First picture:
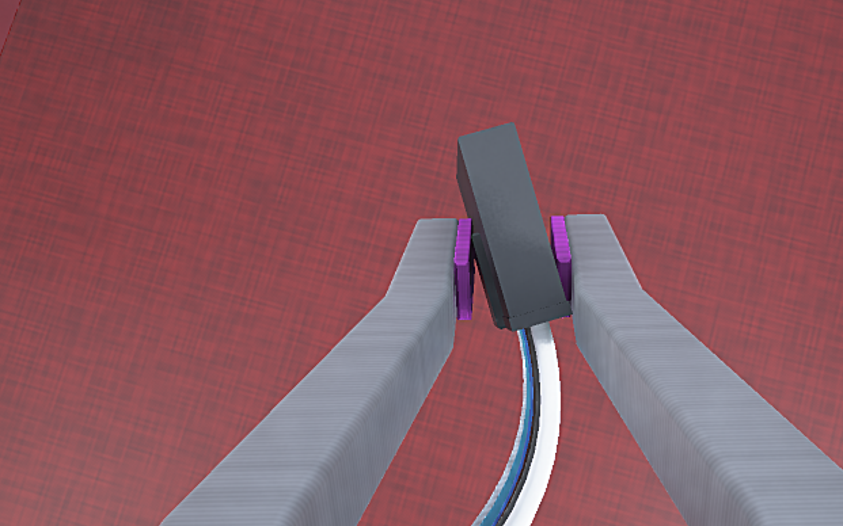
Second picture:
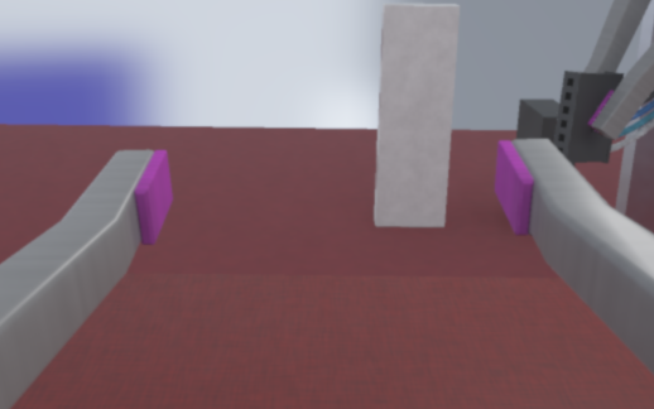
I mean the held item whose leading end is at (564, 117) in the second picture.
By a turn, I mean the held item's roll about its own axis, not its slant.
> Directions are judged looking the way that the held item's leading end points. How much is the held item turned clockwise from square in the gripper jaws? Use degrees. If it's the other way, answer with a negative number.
4.5
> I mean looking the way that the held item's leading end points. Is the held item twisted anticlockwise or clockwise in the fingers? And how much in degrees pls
Clockwise, 4.5 deg
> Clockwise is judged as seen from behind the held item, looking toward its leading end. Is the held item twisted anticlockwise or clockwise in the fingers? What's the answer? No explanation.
Clockwise
